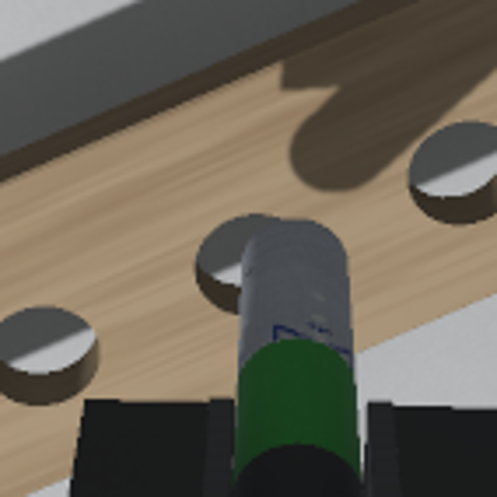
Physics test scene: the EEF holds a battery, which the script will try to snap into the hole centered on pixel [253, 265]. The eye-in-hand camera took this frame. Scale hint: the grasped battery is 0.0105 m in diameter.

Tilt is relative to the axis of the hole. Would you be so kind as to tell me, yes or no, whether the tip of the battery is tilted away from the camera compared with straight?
Yes

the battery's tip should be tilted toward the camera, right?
yes

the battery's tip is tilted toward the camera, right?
no

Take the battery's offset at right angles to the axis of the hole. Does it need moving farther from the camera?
Yes.

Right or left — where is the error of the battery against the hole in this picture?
Right

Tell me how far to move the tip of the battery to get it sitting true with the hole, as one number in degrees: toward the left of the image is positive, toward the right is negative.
7.0°

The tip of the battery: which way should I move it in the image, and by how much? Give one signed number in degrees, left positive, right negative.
7.0°

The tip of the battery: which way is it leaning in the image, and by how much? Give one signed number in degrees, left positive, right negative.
-7.0°
